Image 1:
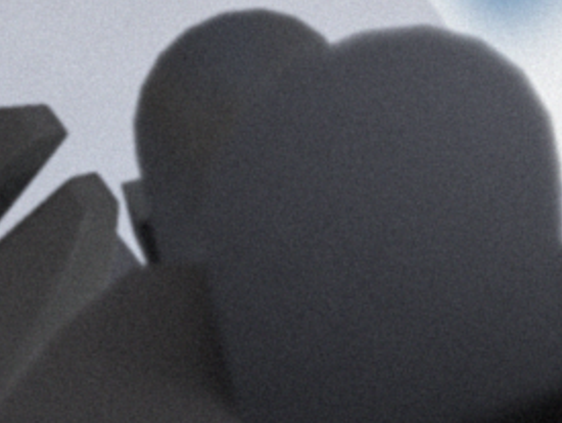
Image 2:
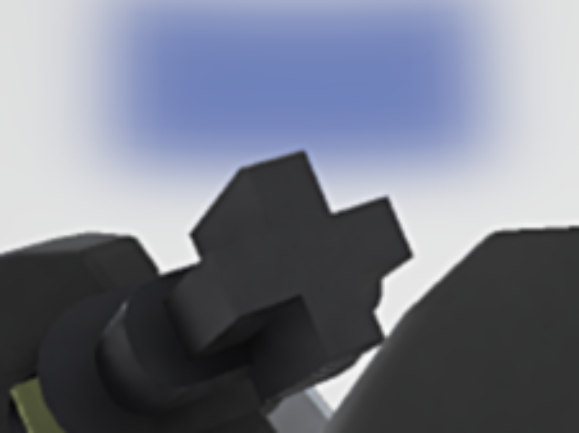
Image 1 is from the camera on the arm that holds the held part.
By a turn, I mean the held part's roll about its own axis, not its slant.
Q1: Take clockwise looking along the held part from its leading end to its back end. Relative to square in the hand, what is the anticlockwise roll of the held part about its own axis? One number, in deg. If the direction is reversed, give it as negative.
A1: -11
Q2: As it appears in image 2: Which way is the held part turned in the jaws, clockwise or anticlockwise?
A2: clockwise
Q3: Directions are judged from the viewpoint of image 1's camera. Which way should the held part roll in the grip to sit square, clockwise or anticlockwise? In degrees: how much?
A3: 11° clockwise
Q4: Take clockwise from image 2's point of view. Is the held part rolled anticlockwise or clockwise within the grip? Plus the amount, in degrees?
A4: 11° clockwise
